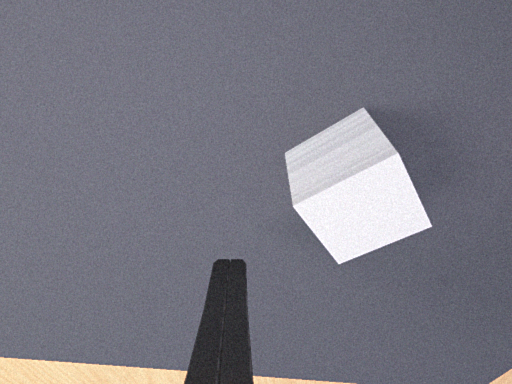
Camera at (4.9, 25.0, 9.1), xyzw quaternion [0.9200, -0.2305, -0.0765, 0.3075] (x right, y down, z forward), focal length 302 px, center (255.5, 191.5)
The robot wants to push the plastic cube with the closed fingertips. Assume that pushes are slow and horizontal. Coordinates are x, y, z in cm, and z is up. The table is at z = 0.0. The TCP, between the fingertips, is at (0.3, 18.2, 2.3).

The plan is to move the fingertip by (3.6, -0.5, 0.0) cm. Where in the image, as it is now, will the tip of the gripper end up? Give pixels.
(335, 236)

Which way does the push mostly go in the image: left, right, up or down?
right

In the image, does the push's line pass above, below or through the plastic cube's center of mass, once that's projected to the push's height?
Below it

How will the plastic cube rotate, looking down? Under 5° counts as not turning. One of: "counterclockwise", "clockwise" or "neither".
counterclockwise
